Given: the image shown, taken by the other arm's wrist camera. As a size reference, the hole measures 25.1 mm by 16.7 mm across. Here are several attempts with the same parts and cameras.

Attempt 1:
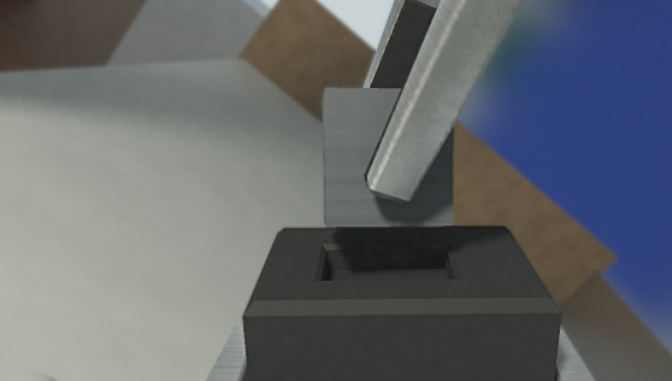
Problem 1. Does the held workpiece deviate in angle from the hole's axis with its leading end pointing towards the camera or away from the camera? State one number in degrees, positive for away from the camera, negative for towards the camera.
-15
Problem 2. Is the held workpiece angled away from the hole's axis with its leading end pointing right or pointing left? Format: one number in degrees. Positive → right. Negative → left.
0
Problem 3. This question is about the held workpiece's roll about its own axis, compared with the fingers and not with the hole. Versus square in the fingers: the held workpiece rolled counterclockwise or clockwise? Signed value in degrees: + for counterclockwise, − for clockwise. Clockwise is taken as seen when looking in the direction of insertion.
-1
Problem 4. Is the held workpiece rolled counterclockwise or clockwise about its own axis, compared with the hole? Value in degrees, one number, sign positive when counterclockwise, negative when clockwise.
+6
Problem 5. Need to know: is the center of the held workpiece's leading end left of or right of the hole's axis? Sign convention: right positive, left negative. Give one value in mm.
0
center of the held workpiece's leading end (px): (385, 225)
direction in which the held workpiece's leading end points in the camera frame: [0.00, 0.99, 0.11]
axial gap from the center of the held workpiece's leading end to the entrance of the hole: 5 mm

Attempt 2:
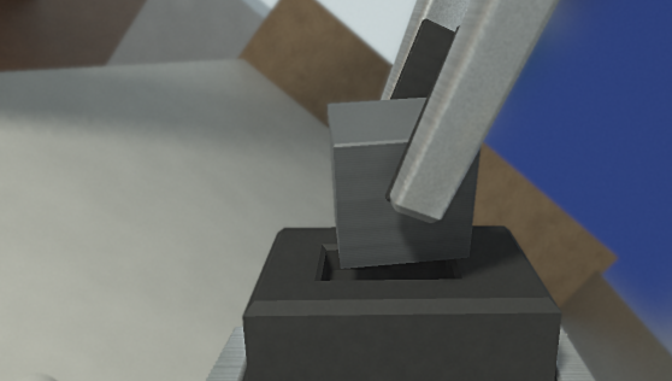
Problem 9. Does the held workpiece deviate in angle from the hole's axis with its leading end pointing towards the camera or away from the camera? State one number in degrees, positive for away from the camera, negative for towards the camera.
+17
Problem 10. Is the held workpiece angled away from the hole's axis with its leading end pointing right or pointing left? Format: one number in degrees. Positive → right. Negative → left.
0
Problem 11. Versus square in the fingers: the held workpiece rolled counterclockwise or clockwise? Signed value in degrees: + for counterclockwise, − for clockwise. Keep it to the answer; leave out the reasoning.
-4
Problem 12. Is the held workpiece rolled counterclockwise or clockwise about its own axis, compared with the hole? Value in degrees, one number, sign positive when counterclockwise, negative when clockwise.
+6
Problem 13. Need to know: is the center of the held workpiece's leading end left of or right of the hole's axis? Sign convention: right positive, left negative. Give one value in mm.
+2
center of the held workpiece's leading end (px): (399, 239)
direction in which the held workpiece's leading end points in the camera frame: [0.01, 0.78, 0.62]
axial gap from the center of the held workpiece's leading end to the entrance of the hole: 4 mm

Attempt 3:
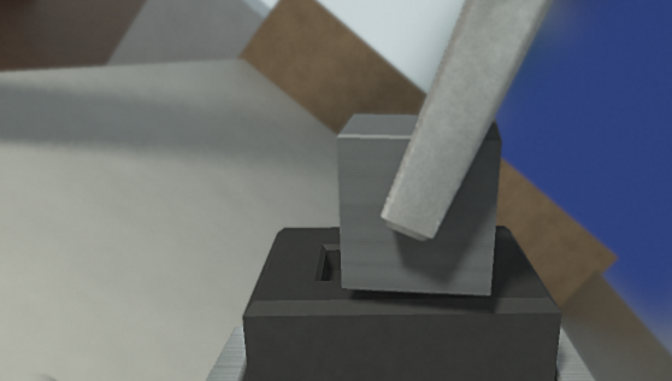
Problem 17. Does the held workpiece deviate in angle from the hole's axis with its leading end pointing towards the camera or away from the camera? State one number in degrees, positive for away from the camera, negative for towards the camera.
+2
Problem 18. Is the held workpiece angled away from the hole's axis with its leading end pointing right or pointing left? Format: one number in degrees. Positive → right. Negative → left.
0
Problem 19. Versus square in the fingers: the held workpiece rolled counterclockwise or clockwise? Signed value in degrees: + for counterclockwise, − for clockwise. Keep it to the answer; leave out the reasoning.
0
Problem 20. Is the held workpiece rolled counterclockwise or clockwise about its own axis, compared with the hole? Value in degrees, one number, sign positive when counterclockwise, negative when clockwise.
-7
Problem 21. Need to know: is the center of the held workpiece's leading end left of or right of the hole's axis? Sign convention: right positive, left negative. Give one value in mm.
+6
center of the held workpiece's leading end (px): (417, 272)
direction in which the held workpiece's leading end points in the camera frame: [0.01, 0.91, 0.41]
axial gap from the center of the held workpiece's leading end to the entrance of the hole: 3 mm

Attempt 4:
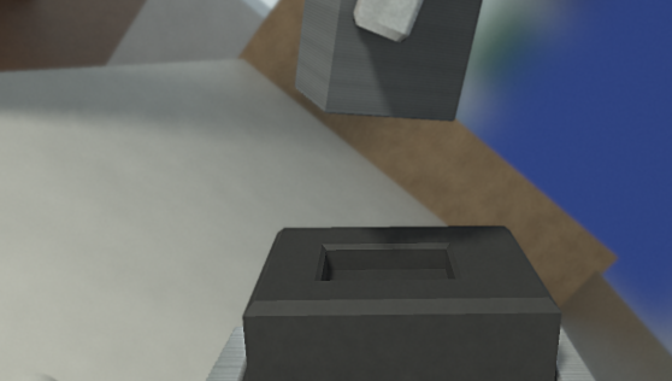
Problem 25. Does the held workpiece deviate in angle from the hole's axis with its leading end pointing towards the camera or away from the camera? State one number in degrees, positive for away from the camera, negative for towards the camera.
+4
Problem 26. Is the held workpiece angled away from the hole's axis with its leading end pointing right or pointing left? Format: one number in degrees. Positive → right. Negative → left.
-10
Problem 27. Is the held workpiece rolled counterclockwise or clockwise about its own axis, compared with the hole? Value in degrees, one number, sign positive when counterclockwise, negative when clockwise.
+24
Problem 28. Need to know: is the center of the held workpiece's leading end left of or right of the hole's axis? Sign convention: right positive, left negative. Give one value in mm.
-2
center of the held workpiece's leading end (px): (373, 105)
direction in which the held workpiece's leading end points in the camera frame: [-0.17, 0.89, 0.43]
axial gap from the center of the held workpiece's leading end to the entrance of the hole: 30 mm

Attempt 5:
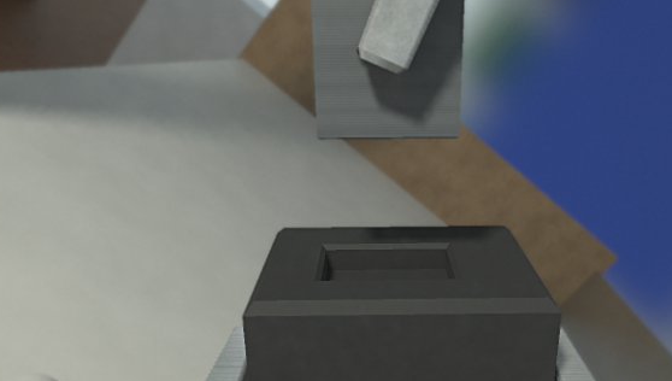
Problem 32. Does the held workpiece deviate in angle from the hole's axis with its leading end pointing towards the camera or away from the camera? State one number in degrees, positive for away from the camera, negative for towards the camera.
0
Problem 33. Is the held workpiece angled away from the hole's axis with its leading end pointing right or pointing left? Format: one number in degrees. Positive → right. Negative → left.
0
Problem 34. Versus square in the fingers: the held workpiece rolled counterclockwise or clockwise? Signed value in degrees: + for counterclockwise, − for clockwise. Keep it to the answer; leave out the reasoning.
0
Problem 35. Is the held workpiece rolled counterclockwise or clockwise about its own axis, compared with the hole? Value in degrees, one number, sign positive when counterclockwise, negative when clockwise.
0
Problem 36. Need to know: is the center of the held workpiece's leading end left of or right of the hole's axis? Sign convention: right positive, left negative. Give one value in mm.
0
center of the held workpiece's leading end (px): (387, 130)
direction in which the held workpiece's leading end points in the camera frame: [0.01, 0.93, 0.37]
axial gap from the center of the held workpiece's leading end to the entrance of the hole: 25 mm

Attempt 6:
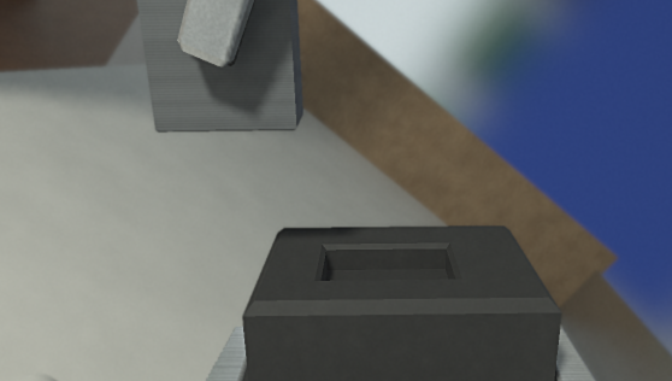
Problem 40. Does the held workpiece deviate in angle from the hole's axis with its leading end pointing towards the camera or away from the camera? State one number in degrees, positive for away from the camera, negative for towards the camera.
0
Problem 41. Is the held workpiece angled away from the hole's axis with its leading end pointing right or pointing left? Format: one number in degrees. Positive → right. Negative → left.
0
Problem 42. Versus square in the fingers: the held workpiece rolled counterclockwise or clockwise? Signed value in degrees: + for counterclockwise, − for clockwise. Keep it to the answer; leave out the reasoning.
0
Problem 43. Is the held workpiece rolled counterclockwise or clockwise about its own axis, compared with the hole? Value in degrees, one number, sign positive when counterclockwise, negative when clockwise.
+2
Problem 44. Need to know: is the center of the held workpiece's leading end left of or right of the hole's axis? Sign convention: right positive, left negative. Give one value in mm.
-28
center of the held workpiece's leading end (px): (234, 123)
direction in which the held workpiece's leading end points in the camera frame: [0.01, 0.93, 0.37]
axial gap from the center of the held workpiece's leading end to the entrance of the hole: 26 mm

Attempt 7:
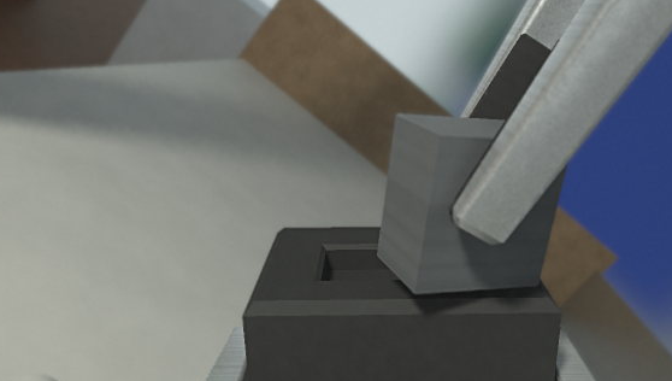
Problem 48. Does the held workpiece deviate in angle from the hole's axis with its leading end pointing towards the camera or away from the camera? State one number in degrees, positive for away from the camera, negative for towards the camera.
-1
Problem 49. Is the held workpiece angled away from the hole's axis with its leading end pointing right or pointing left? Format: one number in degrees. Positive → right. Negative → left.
-7
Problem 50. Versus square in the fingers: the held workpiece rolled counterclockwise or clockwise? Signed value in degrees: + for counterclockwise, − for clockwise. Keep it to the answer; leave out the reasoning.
+22
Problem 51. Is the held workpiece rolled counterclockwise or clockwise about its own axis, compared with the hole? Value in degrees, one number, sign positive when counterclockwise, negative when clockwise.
+22
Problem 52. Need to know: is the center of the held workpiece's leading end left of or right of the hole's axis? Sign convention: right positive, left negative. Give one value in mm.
+13
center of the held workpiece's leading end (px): (455, 272)
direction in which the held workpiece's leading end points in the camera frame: [-0.12, 0.93, 0.36]
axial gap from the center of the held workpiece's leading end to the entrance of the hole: 3 mm

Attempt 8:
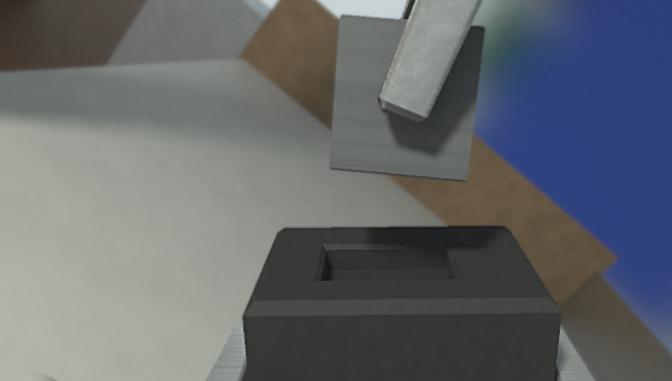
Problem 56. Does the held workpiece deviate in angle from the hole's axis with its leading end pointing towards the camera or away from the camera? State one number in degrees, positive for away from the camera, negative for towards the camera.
-8
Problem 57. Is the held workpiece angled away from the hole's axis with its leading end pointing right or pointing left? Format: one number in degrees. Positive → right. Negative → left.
-5
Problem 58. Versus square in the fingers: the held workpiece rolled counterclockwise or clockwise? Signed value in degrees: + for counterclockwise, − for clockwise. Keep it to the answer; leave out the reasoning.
-4
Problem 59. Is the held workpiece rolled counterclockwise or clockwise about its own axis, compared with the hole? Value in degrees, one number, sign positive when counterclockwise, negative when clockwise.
-4
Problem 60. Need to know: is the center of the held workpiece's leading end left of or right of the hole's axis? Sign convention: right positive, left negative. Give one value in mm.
+2
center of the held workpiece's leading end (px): (398, 171)
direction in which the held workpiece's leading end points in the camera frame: [-0.09, 0.97, 0.23]
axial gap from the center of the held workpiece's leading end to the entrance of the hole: 18 mm
